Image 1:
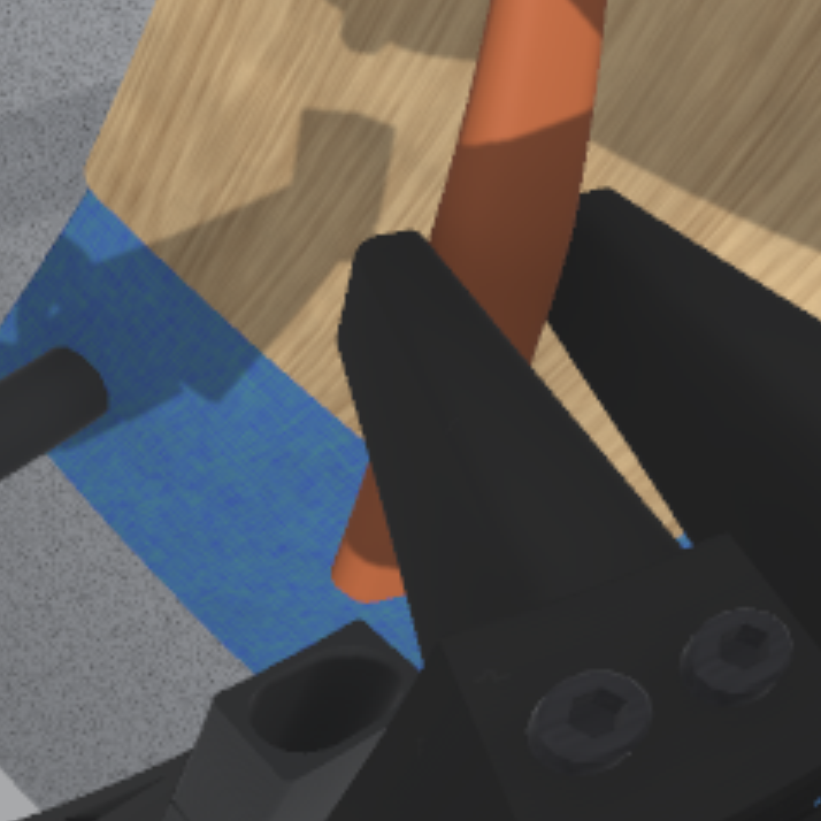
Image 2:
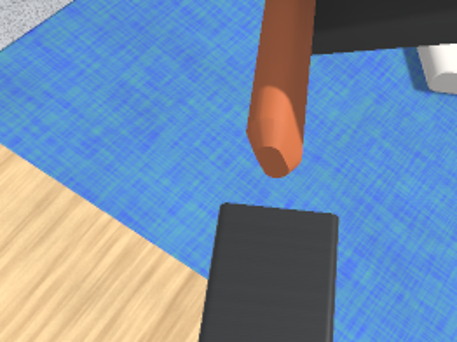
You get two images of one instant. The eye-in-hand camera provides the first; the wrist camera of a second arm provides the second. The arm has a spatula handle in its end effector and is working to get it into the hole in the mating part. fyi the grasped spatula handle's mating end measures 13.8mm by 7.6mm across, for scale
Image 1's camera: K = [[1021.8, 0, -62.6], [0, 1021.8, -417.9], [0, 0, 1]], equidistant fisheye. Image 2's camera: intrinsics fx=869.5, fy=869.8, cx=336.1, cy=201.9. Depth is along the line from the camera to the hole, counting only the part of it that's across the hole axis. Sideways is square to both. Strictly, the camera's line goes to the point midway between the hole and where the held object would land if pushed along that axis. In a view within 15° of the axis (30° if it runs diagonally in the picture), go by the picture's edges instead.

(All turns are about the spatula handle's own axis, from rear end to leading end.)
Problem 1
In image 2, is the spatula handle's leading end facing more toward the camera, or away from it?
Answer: Toward
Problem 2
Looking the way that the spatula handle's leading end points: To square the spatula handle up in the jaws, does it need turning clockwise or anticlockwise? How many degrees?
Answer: 0°
